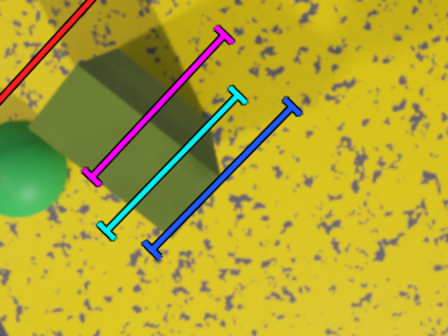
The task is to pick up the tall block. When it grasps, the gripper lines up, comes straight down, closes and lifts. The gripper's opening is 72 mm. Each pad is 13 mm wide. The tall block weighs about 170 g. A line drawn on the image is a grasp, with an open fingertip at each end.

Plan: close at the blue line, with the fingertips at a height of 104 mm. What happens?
It slips out of the fingers as they lift.
